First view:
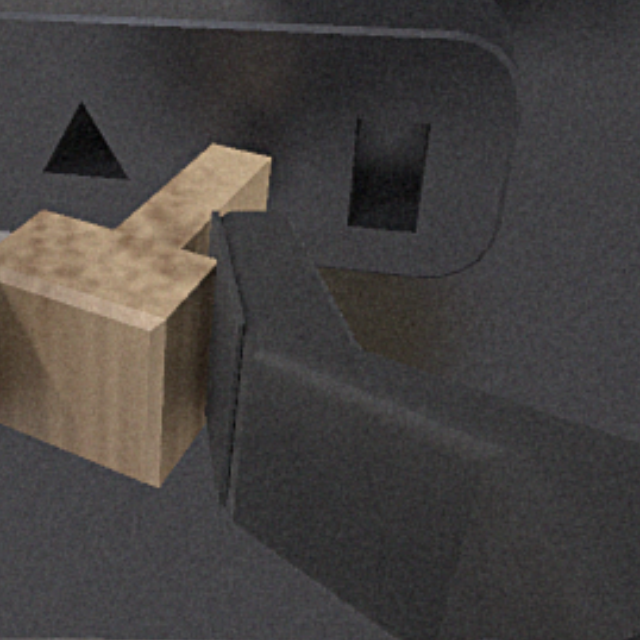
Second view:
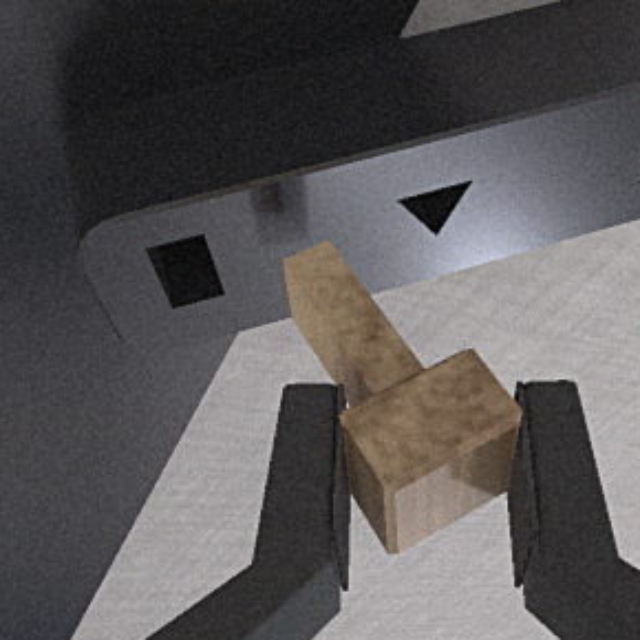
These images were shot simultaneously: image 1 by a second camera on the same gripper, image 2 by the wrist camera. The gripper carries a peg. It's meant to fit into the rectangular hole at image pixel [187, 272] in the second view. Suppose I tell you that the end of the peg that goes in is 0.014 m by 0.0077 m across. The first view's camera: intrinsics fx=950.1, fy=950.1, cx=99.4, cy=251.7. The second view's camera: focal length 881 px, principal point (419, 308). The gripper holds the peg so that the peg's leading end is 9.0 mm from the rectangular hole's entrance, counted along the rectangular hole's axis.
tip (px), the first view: (237, 201)
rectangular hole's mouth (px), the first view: (387, 177)
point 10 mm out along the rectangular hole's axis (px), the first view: (383, 211)
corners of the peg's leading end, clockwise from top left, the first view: (212, 144), (271, 157), (261, 257), (206, 241)
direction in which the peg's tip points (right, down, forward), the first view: [0.50, -0.45, 0.74]
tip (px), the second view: (310, 281)
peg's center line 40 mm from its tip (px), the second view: (452, 485)
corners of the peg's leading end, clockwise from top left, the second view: (281, 260), (329, 239), (336, 300), (292, 319)
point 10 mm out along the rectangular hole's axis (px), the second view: (198, 322)
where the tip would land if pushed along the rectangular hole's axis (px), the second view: (296, 239)
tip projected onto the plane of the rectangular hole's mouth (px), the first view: (249, 172)

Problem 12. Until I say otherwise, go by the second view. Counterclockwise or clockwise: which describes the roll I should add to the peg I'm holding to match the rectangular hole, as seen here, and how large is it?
Counterclockwise, 3°.

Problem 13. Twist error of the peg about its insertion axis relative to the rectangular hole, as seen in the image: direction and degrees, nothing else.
clockwise 3°

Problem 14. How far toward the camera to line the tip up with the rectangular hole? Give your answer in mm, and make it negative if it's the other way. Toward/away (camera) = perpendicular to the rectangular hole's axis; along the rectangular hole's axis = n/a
-1

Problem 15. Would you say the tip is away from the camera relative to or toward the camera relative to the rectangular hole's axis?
toward
